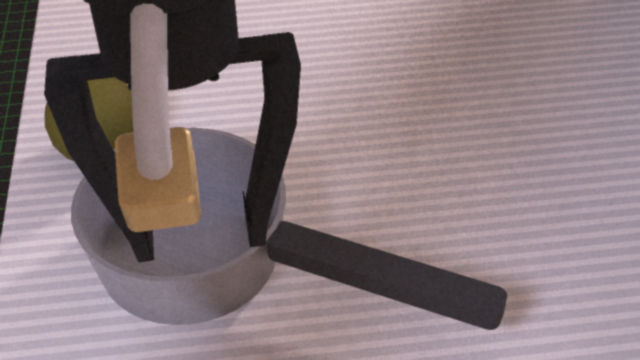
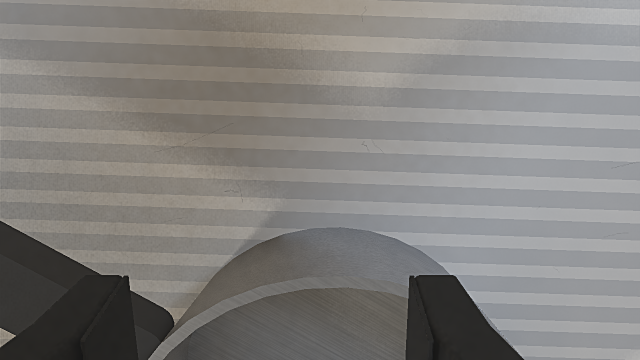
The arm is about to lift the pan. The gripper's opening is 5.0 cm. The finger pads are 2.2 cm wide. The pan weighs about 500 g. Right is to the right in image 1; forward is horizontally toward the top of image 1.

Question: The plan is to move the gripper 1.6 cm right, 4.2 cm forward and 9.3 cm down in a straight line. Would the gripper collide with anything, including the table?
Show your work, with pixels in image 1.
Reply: Path of the gripper's tip: (200, 238) to (247, 287)
Height above the table: 10.3 cm to 1.0 cm
After 5.5 cm, a finger hits the pan at (184, 279).
Answer: Yes.
